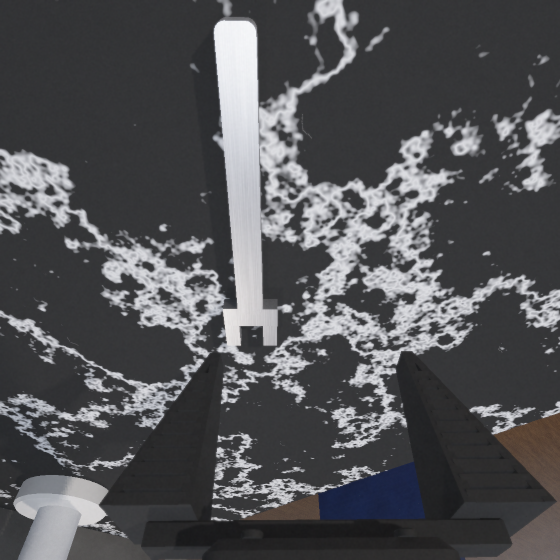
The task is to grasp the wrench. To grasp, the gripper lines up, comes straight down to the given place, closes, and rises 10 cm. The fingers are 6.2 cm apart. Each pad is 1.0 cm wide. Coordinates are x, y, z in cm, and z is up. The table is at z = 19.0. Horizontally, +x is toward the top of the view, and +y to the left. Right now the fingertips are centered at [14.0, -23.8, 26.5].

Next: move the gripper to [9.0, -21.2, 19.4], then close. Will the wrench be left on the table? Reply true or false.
false

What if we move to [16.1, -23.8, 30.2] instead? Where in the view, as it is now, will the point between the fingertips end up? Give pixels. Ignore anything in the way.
[324, 435]

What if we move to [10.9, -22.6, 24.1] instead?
[275, 358]
